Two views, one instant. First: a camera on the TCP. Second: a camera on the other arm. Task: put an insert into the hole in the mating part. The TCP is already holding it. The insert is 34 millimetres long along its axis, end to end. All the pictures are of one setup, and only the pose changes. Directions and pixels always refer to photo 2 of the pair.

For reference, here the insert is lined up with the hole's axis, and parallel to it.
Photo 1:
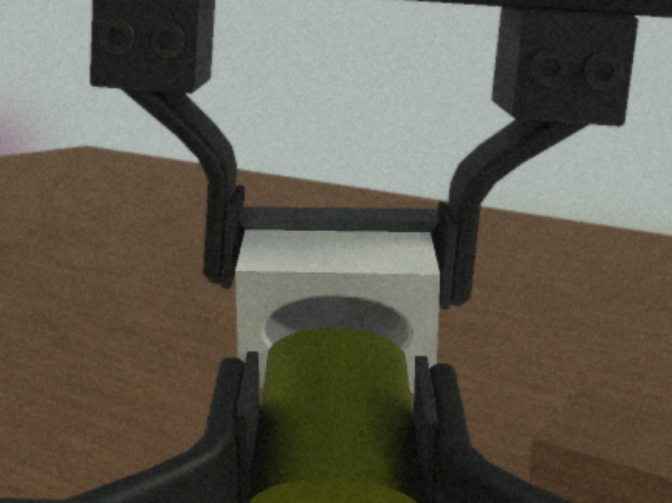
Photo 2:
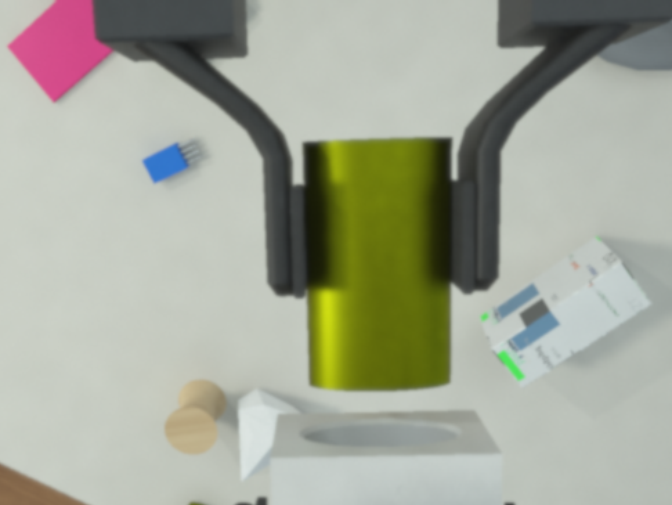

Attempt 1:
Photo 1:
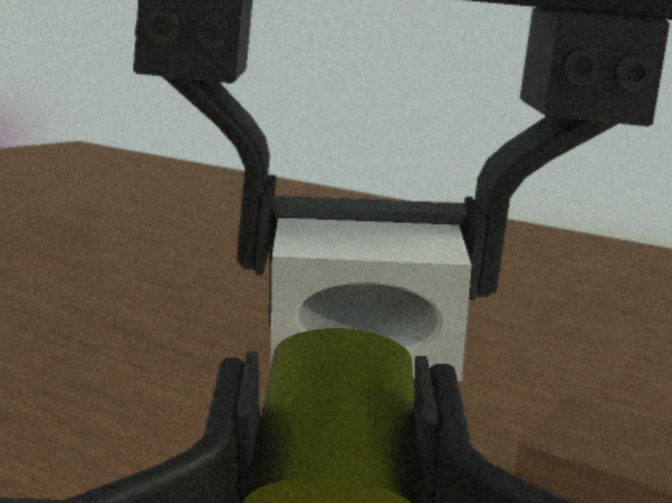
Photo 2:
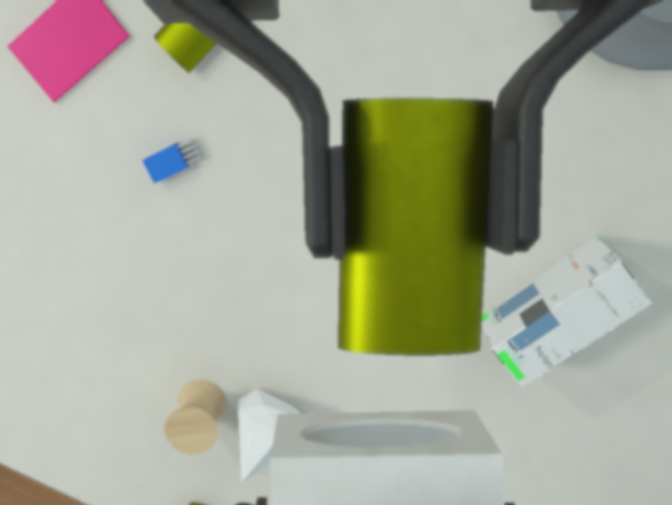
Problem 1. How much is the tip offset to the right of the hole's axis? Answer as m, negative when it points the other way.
+0.0042
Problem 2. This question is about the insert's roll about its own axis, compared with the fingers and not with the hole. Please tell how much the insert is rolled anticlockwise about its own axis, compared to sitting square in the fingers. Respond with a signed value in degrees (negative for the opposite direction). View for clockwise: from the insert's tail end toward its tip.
0
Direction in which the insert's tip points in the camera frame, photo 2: [-0.01, 0.98, 0.19]

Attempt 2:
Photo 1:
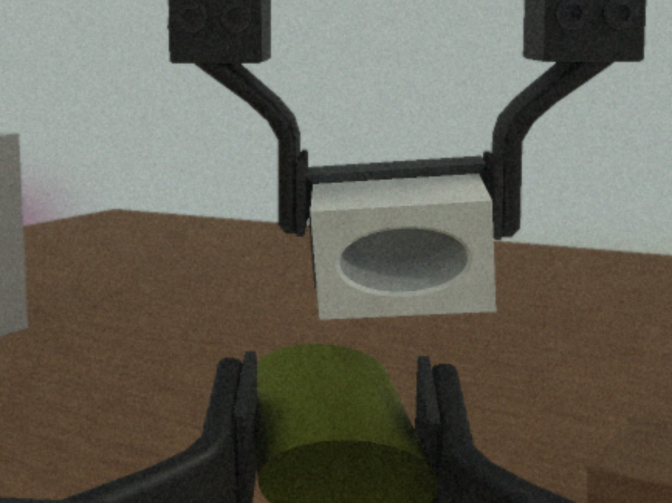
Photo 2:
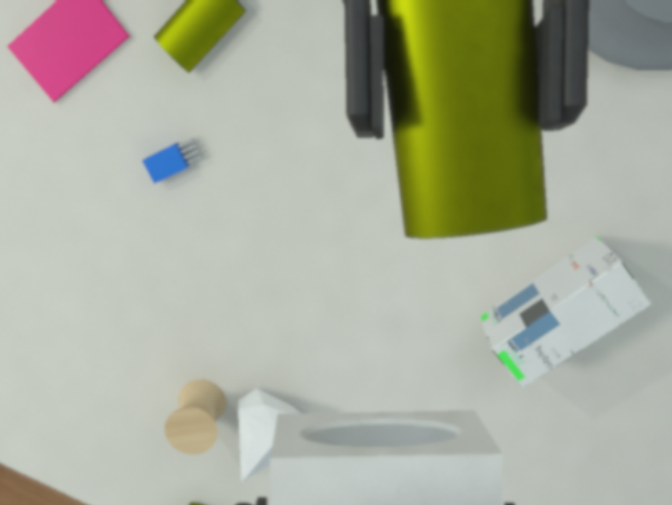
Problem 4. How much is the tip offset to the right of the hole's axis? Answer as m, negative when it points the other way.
+0.0135
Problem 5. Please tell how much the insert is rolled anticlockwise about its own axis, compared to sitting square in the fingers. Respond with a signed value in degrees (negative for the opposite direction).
-3
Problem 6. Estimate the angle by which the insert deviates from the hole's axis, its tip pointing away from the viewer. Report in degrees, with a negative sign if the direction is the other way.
+9
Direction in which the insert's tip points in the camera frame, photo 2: [0.16, 0.93, 0.33]
